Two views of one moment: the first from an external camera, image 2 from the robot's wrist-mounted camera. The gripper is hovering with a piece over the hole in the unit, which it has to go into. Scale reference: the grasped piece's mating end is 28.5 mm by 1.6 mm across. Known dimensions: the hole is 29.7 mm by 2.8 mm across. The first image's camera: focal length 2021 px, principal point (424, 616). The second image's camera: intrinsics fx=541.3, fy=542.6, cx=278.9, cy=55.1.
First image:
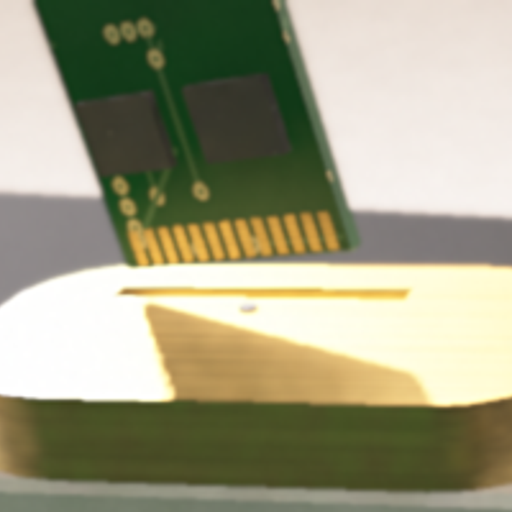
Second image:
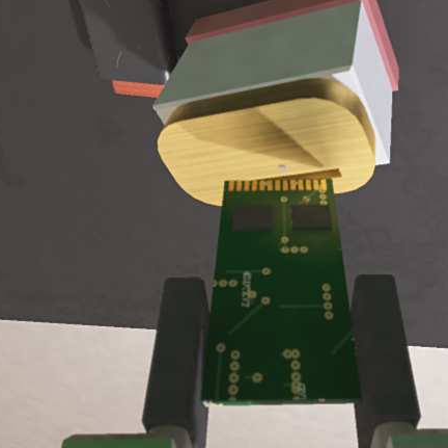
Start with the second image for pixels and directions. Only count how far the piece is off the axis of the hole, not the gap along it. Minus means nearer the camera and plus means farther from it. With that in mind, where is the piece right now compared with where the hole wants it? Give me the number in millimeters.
-4 mm

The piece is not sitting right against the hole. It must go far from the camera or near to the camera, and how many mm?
Far from the camera, by 4 mm.

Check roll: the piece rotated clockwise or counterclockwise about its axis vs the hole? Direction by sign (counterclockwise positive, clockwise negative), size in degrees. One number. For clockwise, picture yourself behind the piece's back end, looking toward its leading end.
-21

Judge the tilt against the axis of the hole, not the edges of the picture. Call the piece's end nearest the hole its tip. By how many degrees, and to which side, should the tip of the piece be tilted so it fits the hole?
11° to the right

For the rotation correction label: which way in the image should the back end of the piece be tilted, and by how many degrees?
Left, 11°

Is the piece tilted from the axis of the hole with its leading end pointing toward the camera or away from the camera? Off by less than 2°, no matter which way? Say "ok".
Away

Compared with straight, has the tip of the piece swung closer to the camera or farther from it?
farther

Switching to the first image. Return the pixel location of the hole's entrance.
(260, 292)

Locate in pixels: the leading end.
(240, 258)

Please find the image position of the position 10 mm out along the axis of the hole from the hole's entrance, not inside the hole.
(249, 194)

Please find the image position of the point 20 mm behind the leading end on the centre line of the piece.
(171, 53)

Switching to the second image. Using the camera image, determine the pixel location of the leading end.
(278, 181)

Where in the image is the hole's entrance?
(288, 179)

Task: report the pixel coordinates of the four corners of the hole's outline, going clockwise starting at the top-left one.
(239, 182), (338, 169), (341, 176), (243, 189)

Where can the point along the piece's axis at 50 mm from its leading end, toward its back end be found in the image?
(280, 373)

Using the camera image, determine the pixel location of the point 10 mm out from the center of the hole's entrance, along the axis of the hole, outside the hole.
(282, 208)

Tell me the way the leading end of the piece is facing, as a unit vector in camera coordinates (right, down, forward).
[-0.01, -0.51, 0.86]

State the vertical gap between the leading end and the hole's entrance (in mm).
5 mm

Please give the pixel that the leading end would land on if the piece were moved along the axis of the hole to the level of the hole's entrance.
(282, 166)

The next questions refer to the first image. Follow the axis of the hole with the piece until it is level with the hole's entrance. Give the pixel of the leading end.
(246, 311)

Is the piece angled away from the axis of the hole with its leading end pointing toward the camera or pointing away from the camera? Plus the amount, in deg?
Toward, 4°

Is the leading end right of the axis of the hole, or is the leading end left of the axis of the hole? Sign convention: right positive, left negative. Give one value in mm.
-2
